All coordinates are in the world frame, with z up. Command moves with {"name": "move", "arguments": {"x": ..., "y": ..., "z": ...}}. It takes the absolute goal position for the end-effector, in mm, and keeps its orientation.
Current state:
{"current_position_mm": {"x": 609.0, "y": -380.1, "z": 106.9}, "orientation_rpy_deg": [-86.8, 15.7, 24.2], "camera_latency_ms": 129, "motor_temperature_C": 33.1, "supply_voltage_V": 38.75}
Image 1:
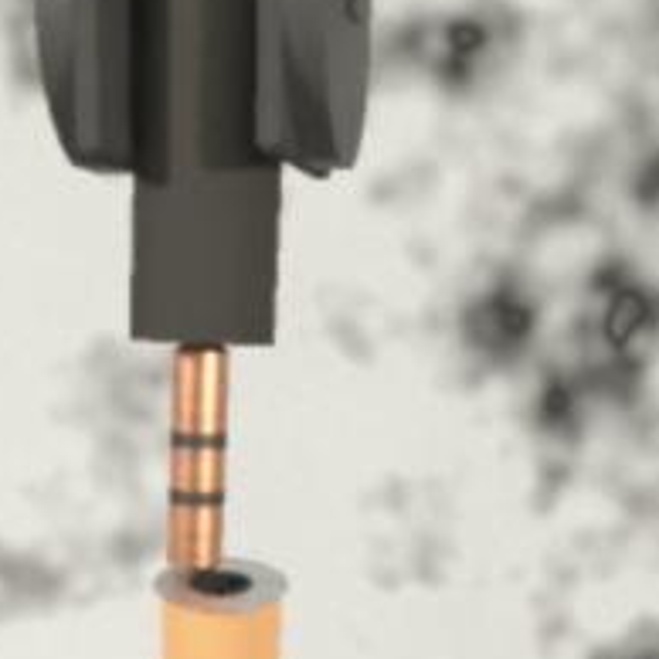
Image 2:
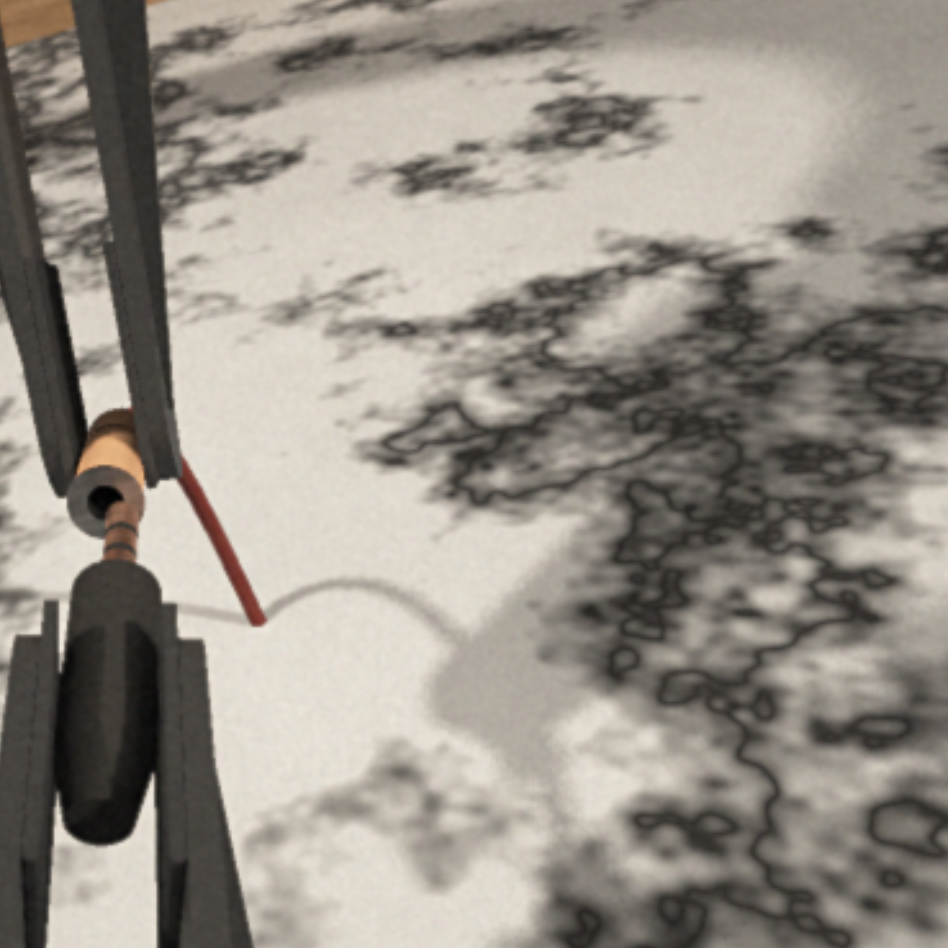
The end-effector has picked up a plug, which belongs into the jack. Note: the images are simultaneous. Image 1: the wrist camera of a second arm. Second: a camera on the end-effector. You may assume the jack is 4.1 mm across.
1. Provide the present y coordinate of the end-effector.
-380.1 mm
